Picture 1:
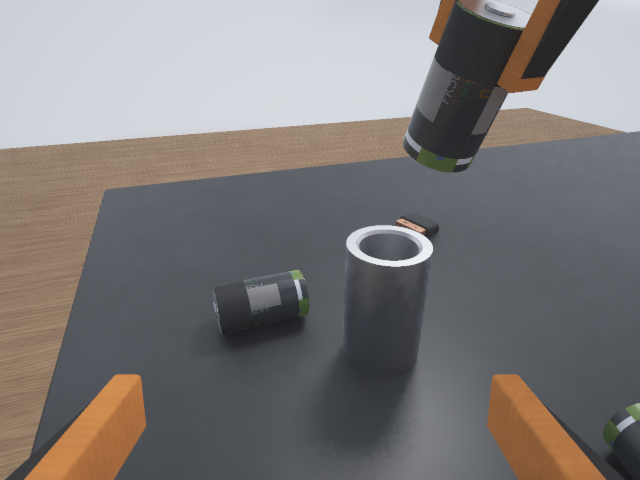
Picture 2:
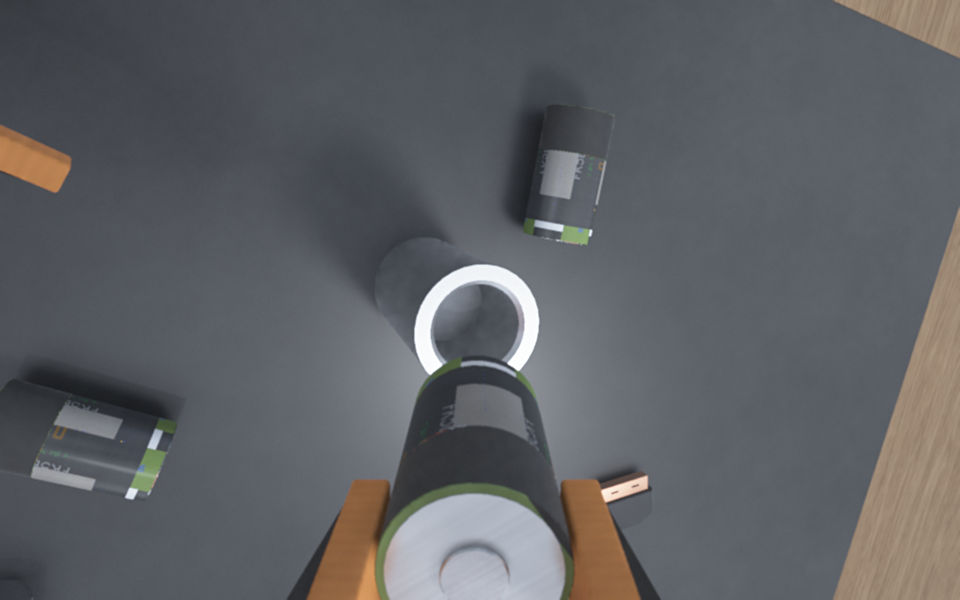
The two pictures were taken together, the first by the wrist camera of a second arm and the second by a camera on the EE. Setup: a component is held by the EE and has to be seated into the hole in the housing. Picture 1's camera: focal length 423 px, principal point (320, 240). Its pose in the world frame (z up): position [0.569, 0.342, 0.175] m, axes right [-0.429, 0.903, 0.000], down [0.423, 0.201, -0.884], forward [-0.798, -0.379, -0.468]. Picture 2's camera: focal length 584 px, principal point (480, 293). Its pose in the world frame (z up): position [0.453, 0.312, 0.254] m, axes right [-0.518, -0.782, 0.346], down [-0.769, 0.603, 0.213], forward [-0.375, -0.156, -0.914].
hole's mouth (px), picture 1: (389, 244)
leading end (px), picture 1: (436, 151)
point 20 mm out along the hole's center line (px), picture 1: (391, 211)
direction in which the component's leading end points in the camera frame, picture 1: [-0.18, 0.69, 0.70]
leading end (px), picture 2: (476, 413)
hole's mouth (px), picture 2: (479, 329)
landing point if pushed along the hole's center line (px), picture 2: (421, 348)
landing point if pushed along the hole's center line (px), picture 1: (422, 258)

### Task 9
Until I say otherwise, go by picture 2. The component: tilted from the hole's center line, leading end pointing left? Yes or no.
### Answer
no

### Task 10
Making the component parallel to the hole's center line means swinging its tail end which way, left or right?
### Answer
right

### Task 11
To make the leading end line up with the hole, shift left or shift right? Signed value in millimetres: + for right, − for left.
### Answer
22

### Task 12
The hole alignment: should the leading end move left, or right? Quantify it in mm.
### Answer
22 mm right

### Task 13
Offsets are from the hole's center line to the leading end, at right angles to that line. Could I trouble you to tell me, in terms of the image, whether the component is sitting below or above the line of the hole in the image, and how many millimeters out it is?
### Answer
Below, 5 mm

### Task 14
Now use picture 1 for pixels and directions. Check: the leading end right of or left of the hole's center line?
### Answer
right

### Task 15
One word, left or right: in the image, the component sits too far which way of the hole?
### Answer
right

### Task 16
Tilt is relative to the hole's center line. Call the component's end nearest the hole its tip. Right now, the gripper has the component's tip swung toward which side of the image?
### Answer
Left
